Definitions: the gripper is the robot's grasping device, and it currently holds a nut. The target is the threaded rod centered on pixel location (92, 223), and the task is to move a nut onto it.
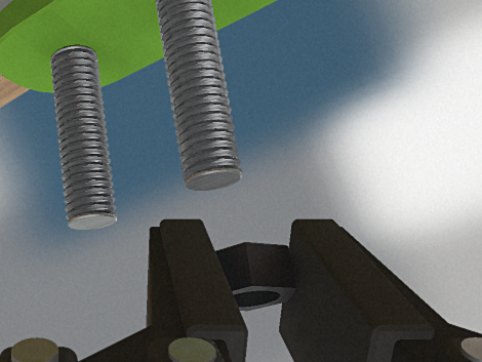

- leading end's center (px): [243, 257]
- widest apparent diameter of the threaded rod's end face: 50 px
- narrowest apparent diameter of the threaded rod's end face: 13 px
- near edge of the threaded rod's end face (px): [88, 216]
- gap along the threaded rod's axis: 7.1 mm
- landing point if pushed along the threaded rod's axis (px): [235, 213]

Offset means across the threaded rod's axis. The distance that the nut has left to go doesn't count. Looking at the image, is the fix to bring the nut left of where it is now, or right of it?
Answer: The fix is to bring it left.

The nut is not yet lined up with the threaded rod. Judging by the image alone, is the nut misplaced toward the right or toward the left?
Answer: Toward the right

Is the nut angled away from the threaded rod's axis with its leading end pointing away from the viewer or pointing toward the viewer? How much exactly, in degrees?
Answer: 7° away

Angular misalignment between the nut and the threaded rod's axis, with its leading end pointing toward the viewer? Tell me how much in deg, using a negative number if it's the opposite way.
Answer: -7

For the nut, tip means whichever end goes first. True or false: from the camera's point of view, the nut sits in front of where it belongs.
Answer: False

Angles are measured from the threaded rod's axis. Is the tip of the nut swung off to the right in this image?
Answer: Yes.

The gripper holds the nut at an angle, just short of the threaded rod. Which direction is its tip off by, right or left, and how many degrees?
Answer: Right, 2 degrees
